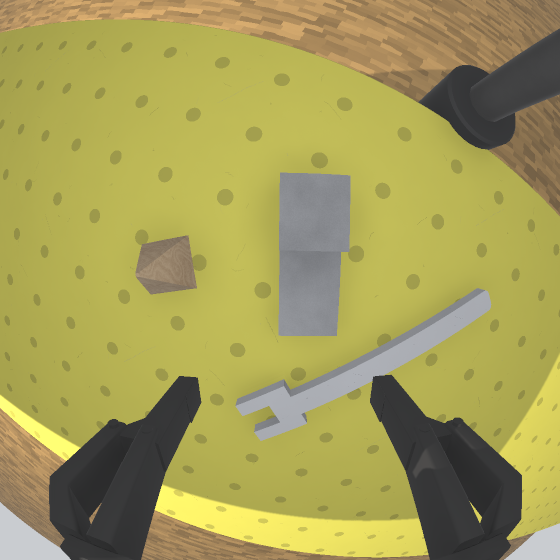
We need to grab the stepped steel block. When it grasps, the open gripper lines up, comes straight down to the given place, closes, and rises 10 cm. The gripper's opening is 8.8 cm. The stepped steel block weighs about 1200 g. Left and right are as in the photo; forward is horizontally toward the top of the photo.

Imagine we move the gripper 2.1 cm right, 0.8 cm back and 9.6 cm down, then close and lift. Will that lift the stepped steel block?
No.
